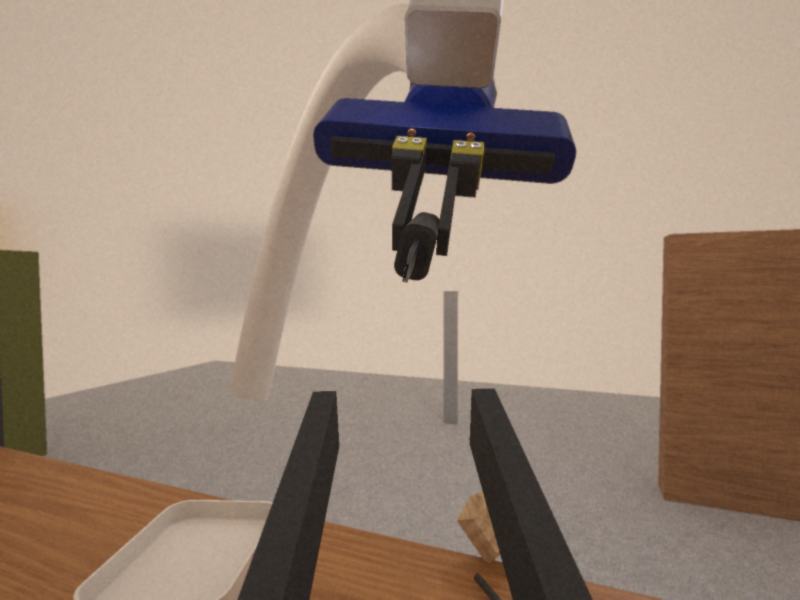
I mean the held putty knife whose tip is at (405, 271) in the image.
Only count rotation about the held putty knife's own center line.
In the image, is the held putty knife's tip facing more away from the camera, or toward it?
toward

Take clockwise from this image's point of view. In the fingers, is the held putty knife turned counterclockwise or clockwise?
clockwise

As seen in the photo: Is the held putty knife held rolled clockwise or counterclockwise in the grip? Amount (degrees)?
8.4 deg clockwise

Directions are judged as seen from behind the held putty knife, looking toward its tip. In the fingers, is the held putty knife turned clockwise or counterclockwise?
counterclockwise
